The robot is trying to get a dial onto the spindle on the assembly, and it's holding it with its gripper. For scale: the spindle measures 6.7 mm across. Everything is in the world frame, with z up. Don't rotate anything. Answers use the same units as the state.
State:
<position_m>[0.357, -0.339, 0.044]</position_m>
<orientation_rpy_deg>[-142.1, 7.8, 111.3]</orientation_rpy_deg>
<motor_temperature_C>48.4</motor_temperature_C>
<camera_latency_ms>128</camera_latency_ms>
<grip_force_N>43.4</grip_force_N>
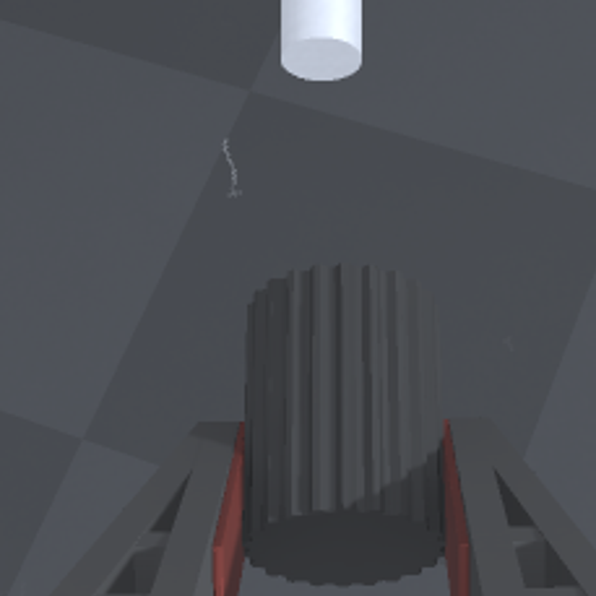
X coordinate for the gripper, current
0.357 m

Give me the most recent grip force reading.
43.4 N
